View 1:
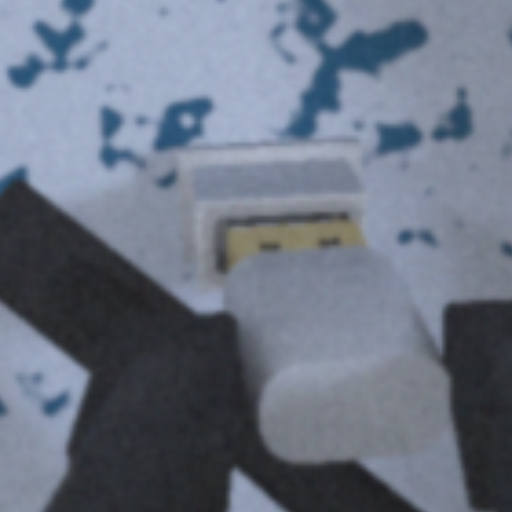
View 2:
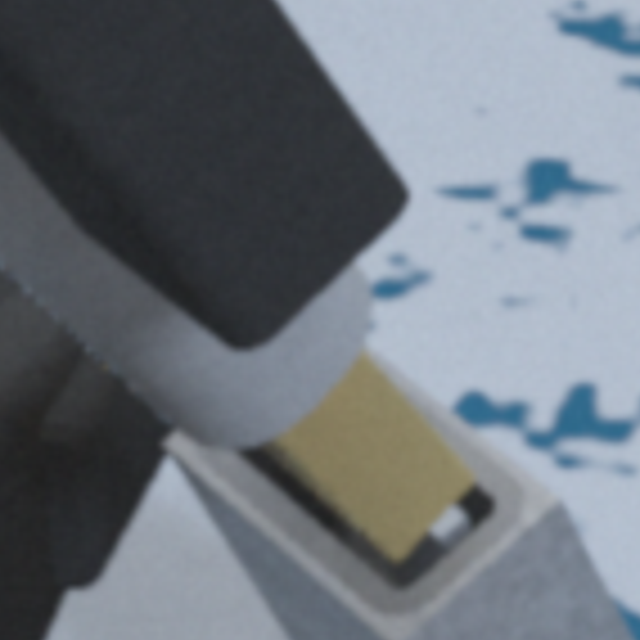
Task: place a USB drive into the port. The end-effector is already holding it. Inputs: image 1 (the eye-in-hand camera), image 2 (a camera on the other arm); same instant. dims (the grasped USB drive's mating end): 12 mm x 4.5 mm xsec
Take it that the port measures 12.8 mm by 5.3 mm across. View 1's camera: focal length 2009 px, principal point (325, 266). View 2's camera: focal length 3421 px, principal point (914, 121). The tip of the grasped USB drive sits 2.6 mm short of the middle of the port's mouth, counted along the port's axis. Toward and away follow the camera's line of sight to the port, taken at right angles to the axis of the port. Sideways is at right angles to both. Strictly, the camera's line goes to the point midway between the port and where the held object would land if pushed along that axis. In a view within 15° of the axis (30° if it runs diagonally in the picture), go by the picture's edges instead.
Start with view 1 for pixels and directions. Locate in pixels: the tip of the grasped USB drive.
(292, 247)
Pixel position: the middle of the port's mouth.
(282, 242)
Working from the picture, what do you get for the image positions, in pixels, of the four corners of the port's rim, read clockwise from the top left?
(212, 218), (349, 210), (352, 266), (216, 274)
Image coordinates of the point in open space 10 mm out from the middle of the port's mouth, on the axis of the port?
(288, 262)
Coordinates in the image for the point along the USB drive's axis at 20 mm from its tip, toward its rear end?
(324, 327)
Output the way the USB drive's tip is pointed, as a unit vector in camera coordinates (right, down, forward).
[-0.15, -0.34, 0.93]
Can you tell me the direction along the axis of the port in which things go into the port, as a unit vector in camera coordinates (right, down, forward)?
[-0.07, -0.19, 0.98]
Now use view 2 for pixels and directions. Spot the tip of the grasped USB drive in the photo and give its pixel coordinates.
(345, 440)
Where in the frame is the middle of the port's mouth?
(356, 470)
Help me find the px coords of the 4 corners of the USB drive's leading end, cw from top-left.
(294, 320), (481, 479), (398, 567), (214, 403)
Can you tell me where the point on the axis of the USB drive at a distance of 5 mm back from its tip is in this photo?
(289, 382)
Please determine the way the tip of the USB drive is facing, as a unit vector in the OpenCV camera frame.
[0.28, 0.52, 0.81]
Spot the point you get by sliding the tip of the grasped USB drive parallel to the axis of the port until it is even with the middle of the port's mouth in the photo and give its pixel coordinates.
(367, 479)
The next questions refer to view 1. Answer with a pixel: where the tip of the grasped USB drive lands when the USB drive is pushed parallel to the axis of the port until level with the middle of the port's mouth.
(290, 242)
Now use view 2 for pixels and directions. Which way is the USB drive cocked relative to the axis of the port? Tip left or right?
right
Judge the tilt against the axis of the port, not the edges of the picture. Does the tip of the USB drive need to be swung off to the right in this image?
No.
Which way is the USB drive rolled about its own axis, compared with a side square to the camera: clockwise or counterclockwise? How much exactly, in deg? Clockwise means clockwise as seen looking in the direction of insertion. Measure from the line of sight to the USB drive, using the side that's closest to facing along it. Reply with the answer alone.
4.3° counterclockwise
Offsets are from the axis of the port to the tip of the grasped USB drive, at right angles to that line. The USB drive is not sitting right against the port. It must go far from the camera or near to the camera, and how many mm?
Far from the camera, by 0.7 mm.
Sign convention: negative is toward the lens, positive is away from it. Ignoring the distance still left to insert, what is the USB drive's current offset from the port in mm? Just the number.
-0.7
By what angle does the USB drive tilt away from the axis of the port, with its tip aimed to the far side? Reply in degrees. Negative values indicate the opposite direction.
6.4
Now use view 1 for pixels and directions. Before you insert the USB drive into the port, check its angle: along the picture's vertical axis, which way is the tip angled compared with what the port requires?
Up
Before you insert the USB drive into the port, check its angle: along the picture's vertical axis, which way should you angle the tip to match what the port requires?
Down
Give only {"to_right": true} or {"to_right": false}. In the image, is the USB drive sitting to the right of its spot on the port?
{"to_right": true}
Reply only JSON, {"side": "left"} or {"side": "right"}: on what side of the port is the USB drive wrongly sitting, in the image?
{"side": "right"}
